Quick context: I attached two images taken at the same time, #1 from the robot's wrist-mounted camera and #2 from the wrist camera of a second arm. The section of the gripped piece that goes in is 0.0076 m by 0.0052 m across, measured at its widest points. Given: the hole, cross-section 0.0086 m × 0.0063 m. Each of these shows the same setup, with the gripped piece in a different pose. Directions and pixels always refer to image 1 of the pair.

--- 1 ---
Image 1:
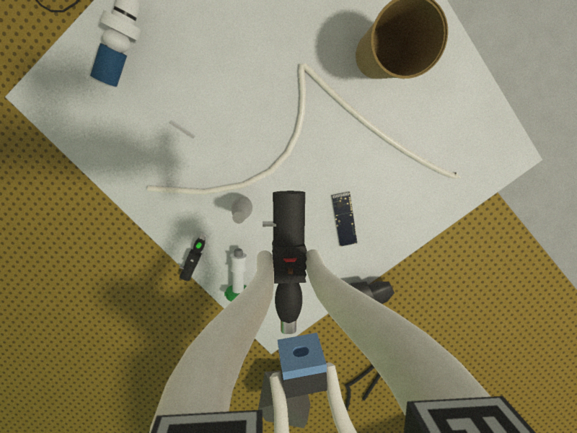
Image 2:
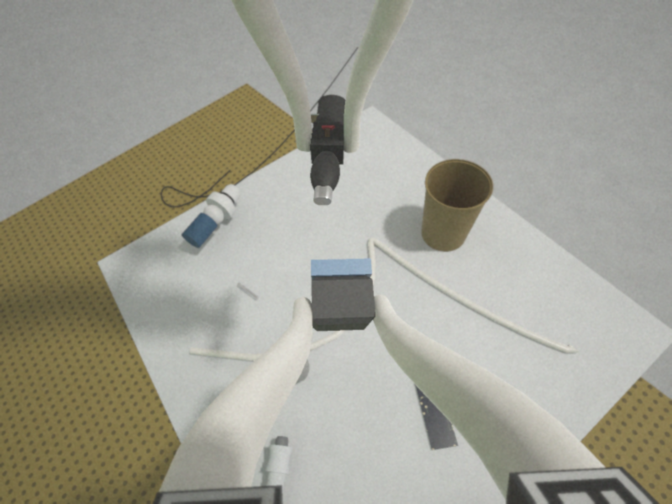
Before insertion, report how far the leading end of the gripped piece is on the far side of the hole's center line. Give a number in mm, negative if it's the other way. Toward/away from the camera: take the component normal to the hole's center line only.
-8.1
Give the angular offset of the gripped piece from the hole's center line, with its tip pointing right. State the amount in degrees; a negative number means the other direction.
-4.7
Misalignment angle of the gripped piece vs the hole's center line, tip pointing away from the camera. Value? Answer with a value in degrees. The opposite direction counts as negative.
-14.6
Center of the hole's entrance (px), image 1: (300, 351)

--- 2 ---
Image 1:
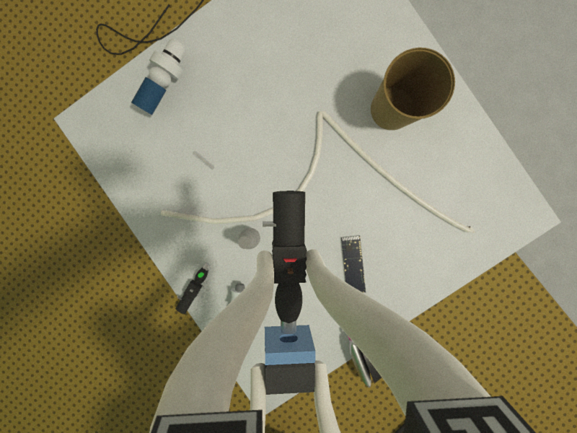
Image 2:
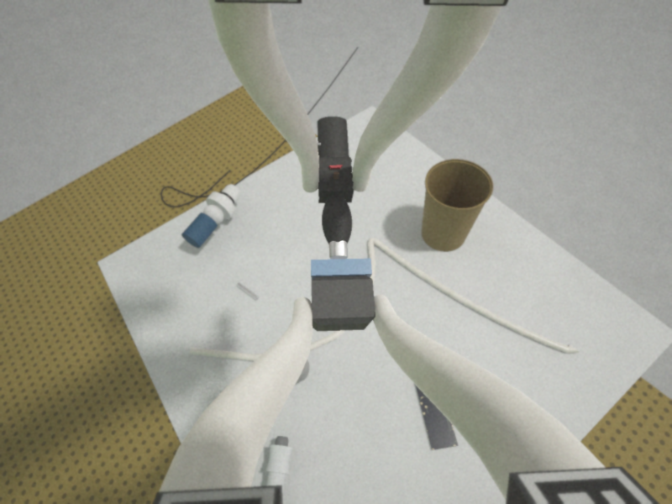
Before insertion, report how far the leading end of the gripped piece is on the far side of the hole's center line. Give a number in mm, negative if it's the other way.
0.0
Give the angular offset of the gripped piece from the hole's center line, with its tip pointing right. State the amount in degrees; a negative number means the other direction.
0.0
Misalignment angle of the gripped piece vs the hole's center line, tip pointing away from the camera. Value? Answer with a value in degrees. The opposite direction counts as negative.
0.0
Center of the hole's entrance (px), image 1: (288, 338)

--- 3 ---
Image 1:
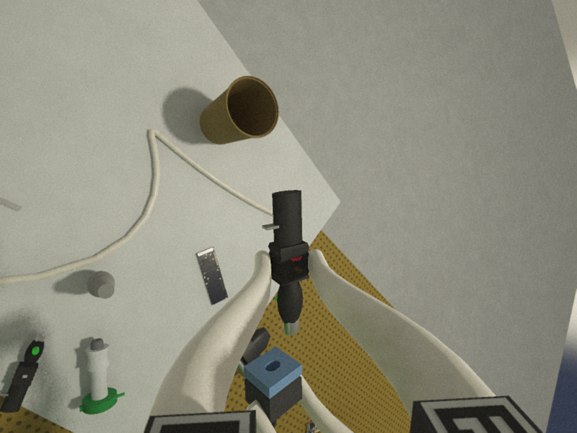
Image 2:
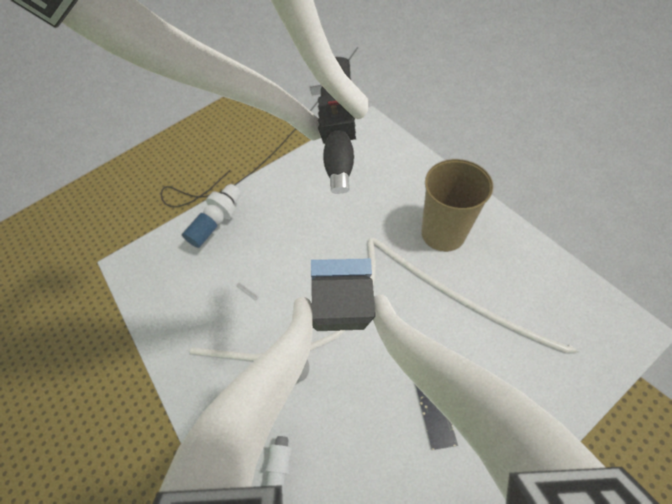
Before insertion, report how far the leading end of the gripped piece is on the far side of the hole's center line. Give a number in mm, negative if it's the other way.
-9.5
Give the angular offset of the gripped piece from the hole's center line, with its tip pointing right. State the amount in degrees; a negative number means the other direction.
0.6
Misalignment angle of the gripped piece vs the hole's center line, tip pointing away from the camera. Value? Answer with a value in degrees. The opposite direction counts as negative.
-2.0
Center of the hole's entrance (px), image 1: (272, 365)

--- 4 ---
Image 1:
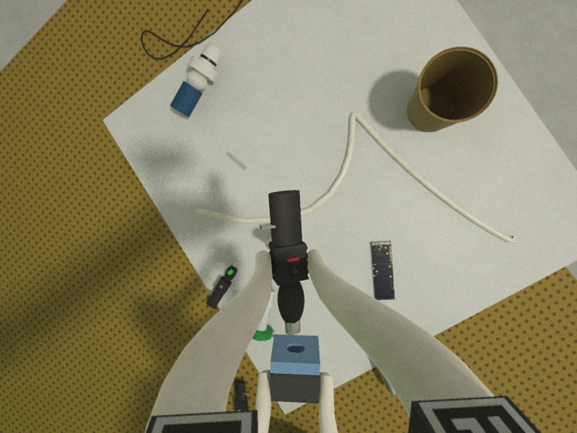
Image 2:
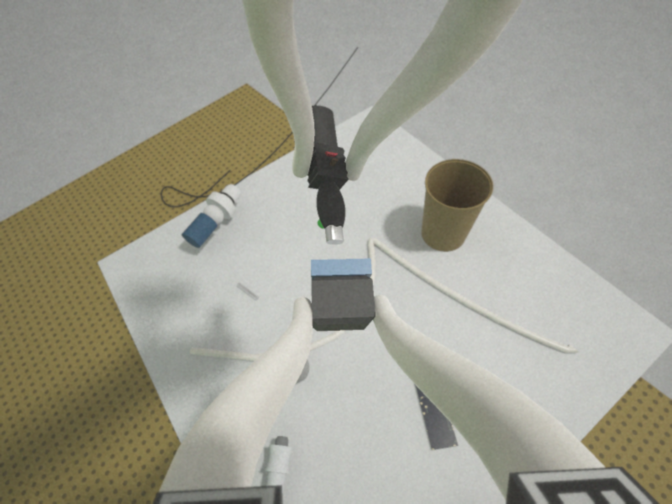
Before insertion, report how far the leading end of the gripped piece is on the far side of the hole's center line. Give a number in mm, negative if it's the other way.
-1.3
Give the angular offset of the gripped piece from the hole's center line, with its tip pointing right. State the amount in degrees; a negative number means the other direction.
3.7
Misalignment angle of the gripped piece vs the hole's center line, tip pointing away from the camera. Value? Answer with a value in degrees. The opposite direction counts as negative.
-1.5
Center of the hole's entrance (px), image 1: (295, 348)

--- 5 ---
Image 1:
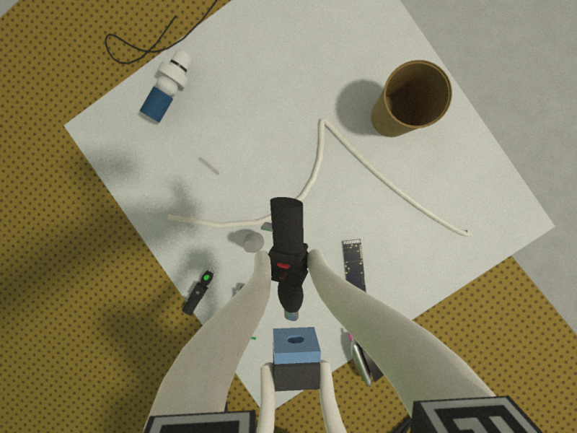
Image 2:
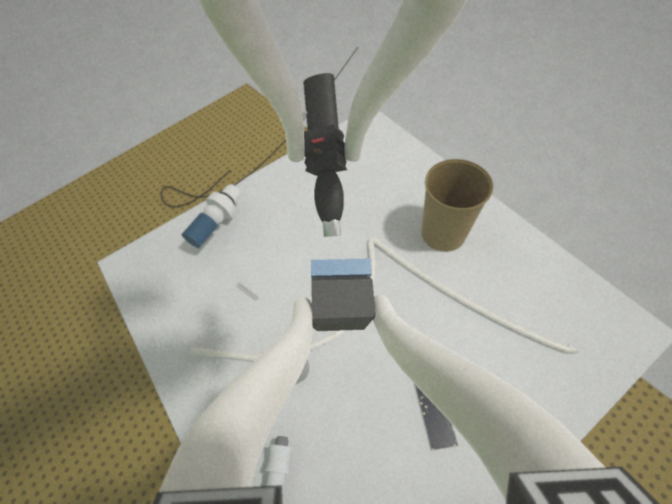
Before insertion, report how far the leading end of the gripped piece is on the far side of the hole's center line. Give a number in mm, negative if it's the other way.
-0.4
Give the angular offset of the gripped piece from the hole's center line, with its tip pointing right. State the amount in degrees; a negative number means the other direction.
1.9
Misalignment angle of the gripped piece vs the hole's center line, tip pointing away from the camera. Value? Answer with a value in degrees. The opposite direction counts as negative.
17.4
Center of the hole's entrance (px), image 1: (295, 339)

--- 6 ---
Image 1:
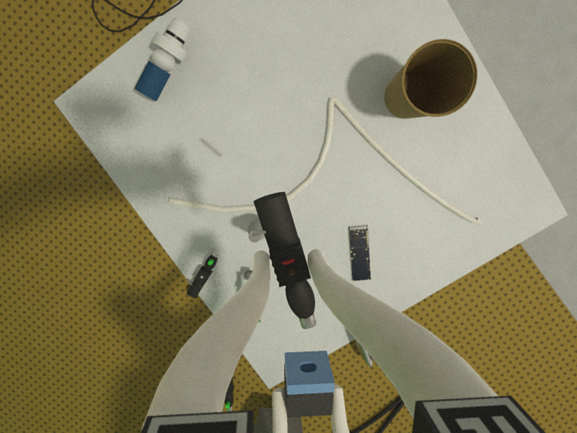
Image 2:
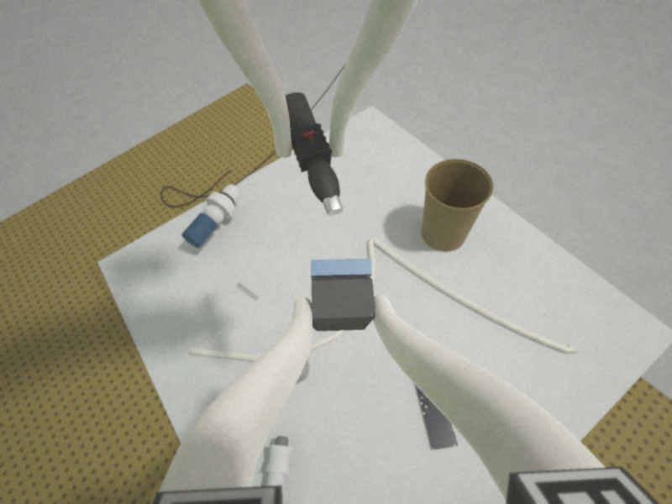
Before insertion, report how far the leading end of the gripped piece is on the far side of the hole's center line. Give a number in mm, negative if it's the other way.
1.5
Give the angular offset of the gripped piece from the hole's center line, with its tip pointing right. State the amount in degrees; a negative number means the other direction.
16.6
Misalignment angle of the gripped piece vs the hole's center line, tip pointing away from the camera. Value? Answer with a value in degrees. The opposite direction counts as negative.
-1.0
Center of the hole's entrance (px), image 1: (308, 366)
